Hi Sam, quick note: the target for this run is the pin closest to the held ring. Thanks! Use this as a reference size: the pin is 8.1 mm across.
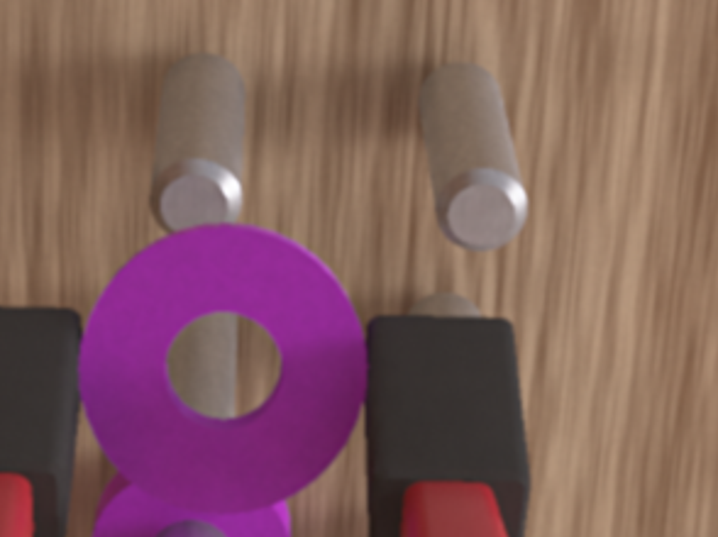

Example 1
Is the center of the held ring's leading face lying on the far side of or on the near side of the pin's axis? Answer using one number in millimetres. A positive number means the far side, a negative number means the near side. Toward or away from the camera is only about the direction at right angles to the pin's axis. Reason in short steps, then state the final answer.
Leading end at (223, 361), pin at (194, 205)
Gap along the axis ≈ 32.1 mm
Pushed straight on, it lands at (231, 187)
Its miss has a component of 20.3 px to the near side
Scale that way ≈ 10.39 px/mm
Offset = 20.3 / 10.39 = 2.0 mm
Final answer: -2.0
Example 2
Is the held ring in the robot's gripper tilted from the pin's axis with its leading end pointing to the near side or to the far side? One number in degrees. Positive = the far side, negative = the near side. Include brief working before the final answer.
If it were straight, the held ring would be seen about 28° from end-on
It's seen about 7° from end-on
Its back end leans 28 - 7 = 21° to the near side, so its leading end points to the far side
Final answer: 21
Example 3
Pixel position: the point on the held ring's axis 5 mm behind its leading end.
(223, 370)
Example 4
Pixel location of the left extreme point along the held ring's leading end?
(83, 353)
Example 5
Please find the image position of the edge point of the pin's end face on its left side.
(160, 203)
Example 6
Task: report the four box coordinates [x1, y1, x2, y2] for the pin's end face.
[161, 174, 228, 236]
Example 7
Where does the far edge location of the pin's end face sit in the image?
(193, 236)
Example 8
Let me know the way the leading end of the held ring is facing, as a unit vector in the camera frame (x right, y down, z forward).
[-0.06, -0.02, 1.00]
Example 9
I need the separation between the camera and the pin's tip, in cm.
20.7 cm
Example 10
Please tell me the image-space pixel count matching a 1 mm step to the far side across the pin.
10.4
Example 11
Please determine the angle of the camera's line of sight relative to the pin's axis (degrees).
25 degrees
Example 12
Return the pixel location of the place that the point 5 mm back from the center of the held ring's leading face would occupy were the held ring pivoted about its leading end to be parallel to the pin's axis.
(222, 394)
